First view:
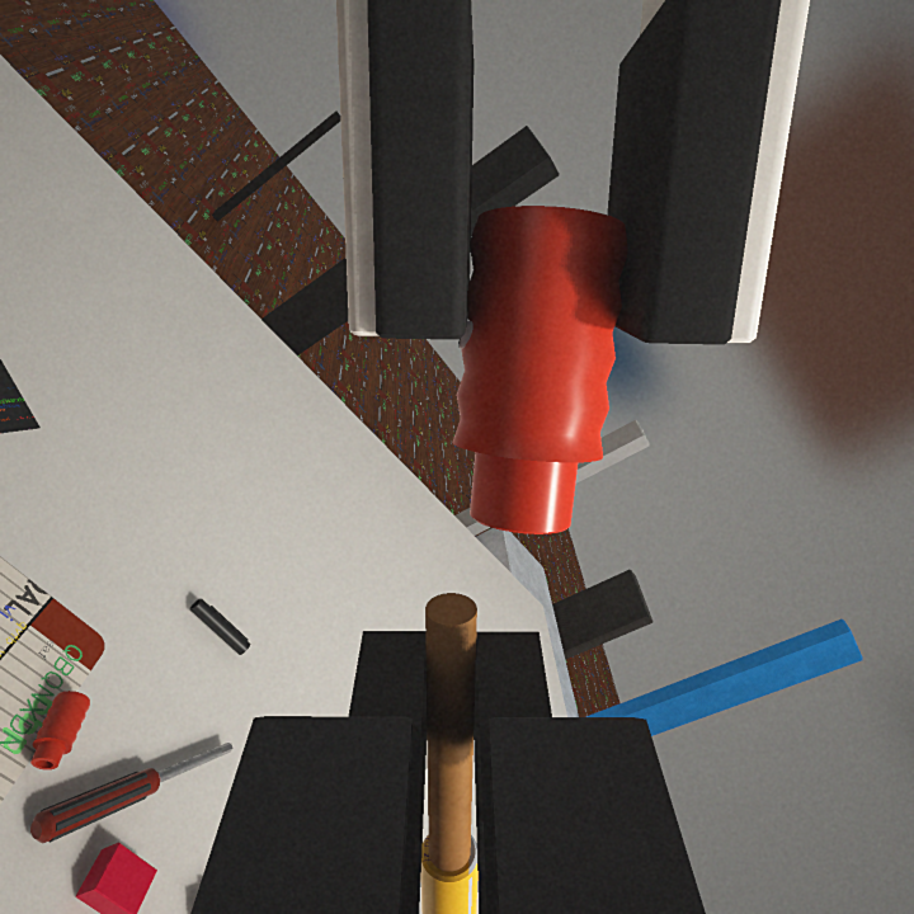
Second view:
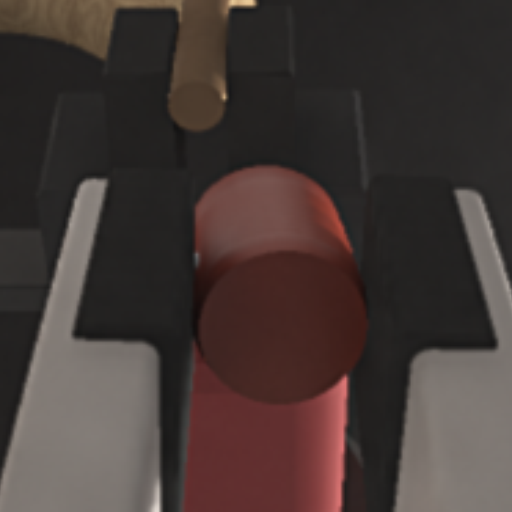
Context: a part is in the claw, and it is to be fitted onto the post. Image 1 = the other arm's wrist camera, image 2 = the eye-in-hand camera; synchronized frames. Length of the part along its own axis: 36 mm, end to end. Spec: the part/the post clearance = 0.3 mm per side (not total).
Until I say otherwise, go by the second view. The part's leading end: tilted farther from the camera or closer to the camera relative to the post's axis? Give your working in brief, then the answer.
Leading end at (259, 215)
30 mm back along its center line: (278, 306)
If it were straight, that would be at (258, 366)
The difference has a component of 55.4 px closer to the camera
At about 7.24 px/mm, that's 55.4 / 7.24 = 7.7 mm
Its back end leans asin(7.7 / 30) = 15° that way, so its leading end points farther from the camera
Final answer: farther
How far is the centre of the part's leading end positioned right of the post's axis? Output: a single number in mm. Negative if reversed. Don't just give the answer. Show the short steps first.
Leading end at (259, 215), post at (196, 106)
Gap along the axis ≈ 18.4 mm
Pushed straight on, it lands at (259, 142)
Its miss has a component of 65.3 px right
Scale that way ≈ 7.23 px/mm
Offset = 65.3 / 7.23 = 9.0 mm
Final answer: 9.0
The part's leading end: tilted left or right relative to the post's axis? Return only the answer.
left
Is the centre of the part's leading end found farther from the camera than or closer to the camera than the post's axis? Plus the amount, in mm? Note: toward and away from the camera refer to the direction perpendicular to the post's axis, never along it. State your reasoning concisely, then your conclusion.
The second view: leading end at (259, 215), post at (196, 106)
The first view: leading end at (519, 520), post at (451, 608)
Let g be the gap along the axis, d the offset away from the second view's camera, and s the offset to the right in the second view
s ≈ 9.0 mm
In the second view it looks 13.1 mm out along the axis: 0.48 g + 0.87 d - 0.04 s = 13.1
In the first view it looks 11.0 mm out along the axis: 0.79 g - 0.61 d - 0.04 s = 11.0
Solving: g = 18.5 mm, d = 5.3 mm
Final answer: farther, 5.3 mm
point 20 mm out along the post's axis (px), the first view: (452, 487)
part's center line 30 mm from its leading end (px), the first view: (544, 277)
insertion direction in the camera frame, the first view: [-0.01, 0.91, 0.40]
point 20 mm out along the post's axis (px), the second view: (189, 183)
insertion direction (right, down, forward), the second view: [0.00, -0.53, 0.85]
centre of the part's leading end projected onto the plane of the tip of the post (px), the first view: (513, 635)
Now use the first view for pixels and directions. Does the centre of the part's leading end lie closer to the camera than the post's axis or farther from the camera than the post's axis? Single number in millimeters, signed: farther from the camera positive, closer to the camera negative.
-5.4
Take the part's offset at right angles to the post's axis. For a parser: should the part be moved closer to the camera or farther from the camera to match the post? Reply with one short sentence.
It should be moved farther from the camera.
